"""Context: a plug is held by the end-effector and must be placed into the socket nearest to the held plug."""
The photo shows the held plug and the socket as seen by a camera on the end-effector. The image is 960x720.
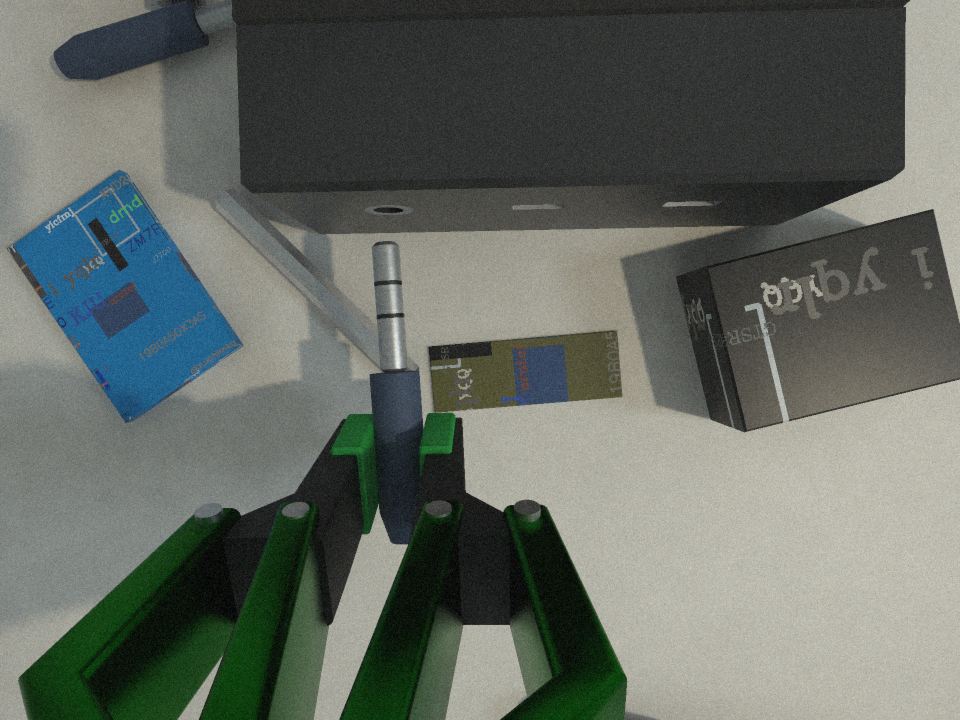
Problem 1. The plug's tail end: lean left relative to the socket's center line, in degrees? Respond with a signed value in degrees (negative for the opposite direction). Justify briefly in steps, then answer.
Tip at (385, 242)
50 mm back along its center line: (400, 458)
If it were straight, that would be at (389, 458)
The difference has a component of 10.8 px right
At about 4.33 px/mm, that's 10.8 / 4.33 = 2.5 mm
Its tail end leans asin(2.5 / 50) = 3° that way, so its tip points left
So: -3
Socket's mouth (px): (388, 210)
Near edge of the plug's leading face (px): (385, 241)
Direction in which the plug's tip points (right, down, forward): [-0.07, -1.00, -0.03]
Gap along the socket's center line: 7.4 mm
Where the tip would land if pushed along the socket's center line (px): (384, 210)
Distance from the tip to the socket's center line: 0.9 mm
